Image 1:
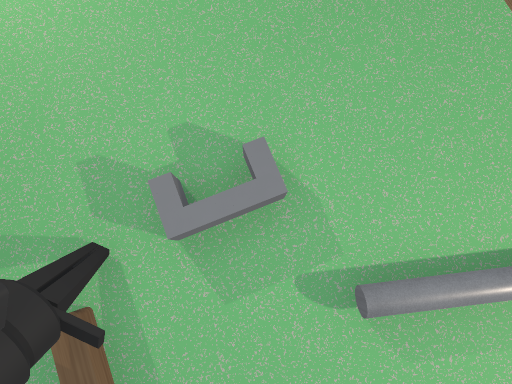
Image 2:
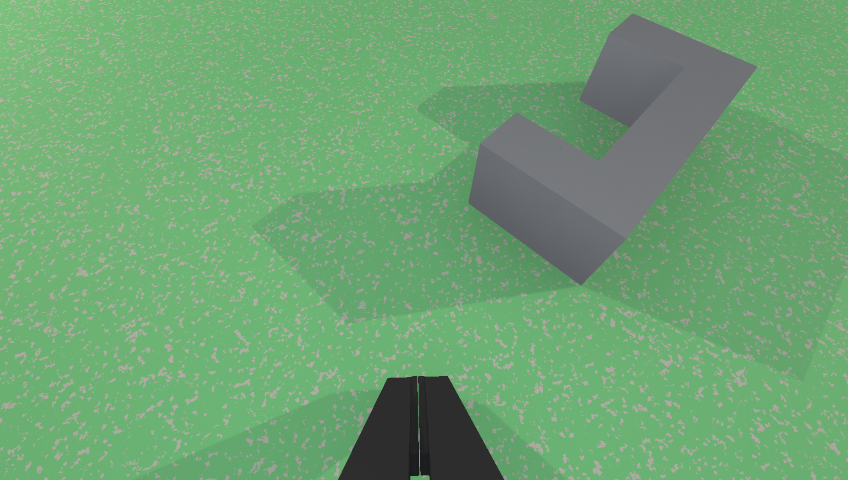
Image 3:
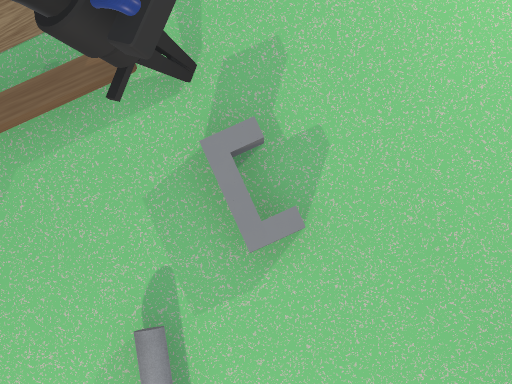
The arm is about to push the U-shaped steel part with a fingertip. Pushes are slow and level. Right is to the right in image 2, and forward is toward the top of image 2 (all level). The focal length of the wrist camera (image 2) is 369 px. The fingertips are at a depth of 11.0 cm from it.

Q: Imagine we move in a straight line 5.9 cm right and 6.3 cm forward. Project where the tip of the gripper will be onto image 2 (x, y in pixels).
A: [572, 212]

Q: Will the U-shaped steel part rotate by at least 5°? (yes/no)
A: no

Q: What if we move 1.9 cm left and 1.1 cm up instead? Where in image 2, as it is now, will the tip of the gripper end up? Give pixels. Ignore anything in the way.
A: [349, 378]

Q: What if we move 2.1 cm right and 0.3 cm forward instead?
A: [488, 373]
